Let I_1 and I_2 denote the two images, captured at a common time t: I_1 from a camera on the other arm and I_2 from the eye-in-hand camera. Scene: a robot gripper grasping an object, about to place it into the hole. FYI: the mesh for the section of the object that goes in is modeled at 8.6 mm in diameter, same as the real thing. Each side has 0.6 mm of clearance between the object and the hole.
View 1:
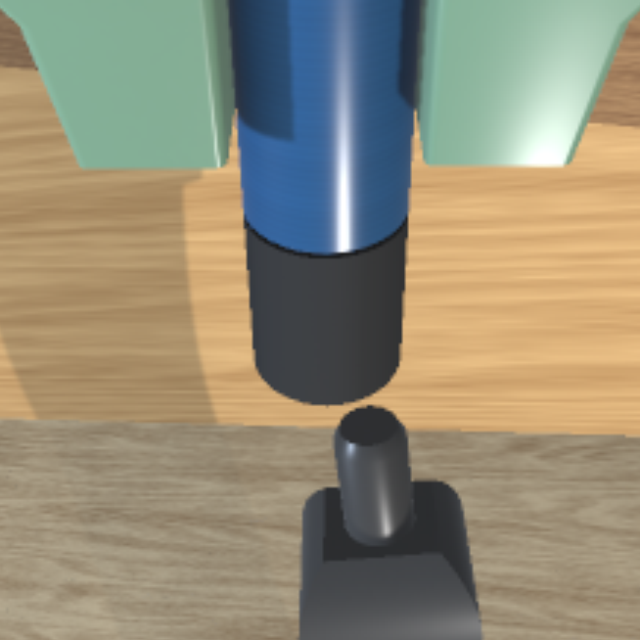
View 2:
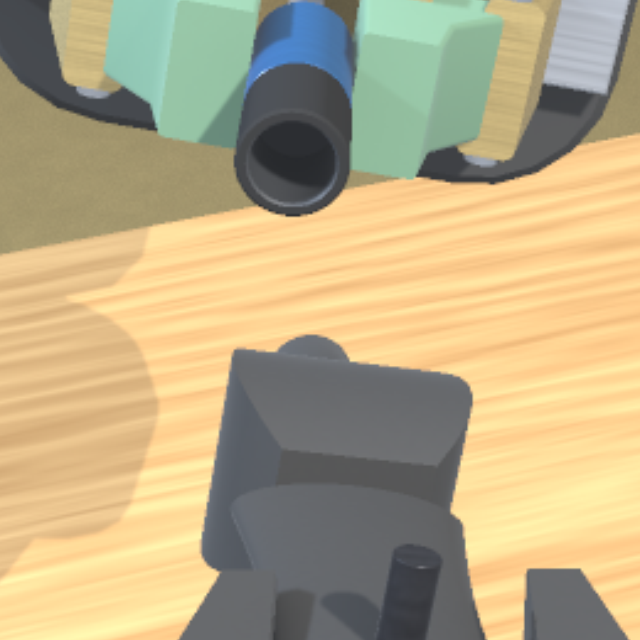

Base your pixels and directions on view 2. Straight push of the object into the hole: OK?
No. Swing the object's tail end 6.7° to the left and 6.2° away from the viewer, pivoting on its tip. Move the object 3.3 mm to the left and 13.1 mm toward the viewer. Then push it straight in.
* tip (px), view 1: (368,425)
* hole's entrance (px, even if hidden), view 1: (327,354)
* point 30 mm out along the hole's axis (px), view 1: (328,555)
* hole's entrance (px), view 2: (292,164)
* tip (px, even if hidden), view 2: (308,367)
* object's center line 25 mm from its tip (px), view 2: (334,467)
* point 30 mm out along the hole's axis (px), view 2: (281,276)
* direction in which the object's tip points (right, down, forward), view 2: [-0.16, -0.31, 0.94]
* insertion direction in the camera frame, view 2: [-0.03, -0.40, 0.91]
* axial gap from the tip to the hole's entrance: 23.6 mm
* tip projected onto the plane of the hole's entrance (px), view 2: (313,272)
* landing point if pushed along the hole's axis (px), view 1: (373,264)
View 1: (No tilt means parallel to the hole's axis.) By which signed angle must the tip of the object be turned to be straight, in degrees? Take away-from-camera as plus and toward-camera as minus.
-6.7°
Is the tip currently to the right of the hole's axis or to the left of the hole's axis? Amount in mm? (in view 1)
4.2 mm right
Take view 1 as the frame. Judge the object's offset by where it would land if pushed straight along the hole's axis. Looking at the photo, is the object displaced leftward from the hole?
No
